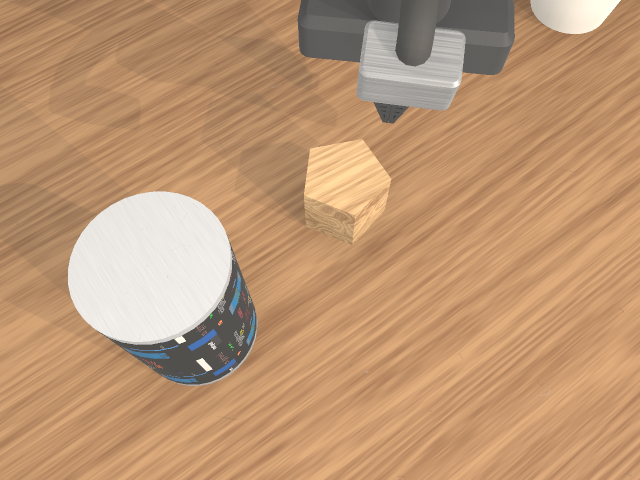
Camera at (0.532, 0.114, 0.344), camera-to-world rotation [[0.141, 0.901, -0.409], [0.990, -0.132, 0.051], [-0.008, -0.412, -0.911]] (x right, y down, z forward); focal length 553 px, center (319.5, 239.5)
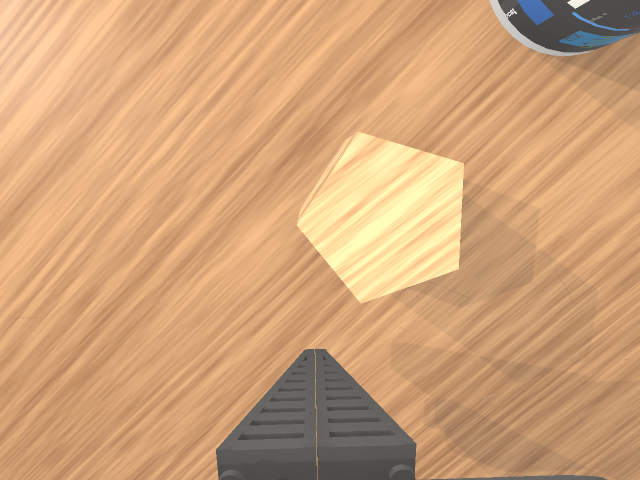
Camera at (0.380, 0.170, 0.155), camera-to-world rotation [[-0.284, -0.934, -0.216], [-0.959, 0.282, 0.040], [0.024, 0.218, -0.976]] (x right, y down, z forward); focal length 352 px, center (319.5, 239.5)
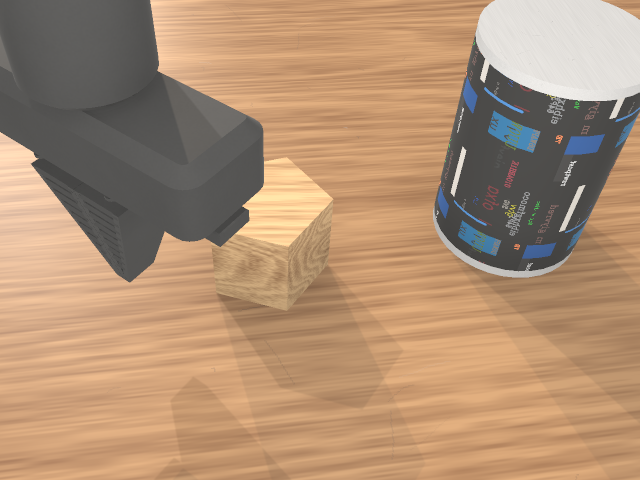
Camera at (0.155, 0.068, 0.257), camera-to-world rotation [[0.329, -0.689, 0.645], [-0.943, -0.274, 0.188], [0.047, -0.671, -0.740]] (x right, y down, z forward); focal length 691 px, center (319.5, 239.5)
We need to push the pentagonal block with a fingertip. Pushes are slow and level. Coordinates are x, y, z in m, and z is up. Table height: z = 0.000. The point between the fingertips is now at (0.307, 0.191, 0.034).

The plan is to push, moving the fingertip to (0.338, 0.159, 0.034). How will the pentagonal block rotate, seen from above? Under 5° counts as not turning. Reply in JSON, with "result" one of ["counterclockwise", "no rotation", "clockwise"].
{"result": "counterclockwise"}

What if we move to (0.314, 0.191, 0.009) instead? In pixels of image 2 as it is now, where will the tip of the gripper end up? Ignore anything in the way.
(309, 319)

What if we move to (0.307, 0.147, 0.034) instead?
(425, 334)

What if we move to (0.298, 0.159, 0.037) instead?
(401, 367)

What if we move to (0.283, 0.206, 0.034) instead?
(294, 426)

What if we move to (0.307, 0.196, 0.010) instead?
(303, 338)
